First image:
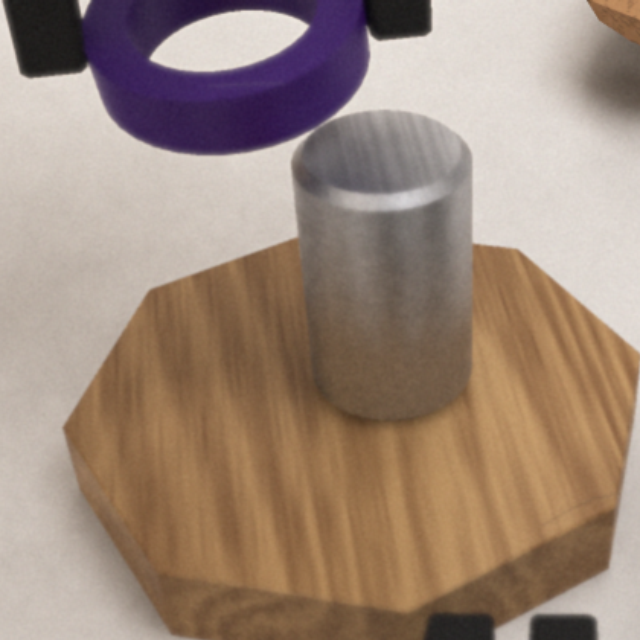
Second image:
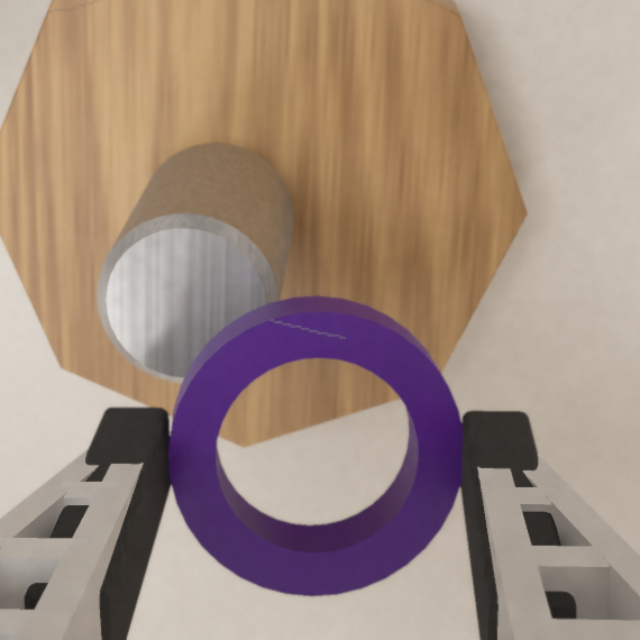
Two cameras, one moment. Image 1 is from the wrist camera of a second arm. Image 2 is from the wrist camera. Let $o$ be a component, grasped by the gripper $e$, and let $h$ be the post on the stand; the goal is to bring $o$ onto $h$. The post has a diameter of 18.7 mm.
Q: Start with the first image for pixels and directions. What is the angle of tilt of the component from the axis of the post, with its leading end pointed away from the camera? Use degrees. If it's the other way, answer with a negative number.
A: +9.1
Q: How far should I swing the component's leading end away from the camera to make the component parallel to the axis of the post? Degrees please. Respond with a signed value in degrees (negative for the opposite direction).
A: -9.1
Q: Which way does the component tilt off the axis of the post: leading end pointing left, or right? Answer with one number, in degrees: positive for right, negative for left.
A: +5.2
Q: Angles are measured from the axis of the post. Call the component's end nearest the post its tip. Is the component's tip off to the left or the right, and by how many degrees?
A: The right, 5.2°
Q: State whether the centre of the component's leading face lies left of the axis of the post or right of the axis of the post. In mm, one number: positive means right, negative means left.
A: -14
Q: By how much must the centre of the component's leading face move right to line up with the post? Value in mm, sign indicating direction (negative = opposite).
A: +14
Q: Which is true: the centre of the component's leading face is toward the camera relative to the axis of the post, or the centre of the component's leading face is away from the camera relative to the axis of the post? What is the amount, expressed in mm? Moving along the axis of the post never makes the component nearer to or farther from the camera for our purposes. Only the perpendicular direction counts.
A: Away, 10 mm
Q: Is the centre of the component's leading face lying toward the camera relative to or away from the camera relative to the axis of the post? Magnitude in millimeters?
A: Away, 10 mm
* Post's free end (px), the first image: [381, 150]
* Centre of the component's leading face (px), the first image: [235, 66]
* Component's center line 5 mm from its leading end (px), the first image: [225, 26]
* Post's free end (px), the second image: [186, 304]
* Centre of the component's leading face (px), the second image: [312, 433]
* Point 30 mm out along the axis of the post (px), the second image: [136, 442]
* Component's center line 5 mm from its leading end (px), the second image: [316, 449]
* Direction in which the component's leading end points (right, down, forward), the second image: [-0.06, -0.16, 0.99]
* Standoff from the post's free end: 5 mm
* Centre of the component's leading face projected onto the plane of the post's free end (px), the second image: [314, 411]
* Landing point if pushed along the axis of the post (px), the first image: [241, 108]
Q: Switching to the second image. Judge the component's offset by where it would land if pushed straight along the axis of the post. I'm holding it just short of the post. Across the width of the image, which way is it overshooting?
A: To the right.
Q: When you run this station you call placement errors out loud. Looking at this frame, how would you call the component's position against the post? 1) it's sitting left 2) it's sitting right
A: 2
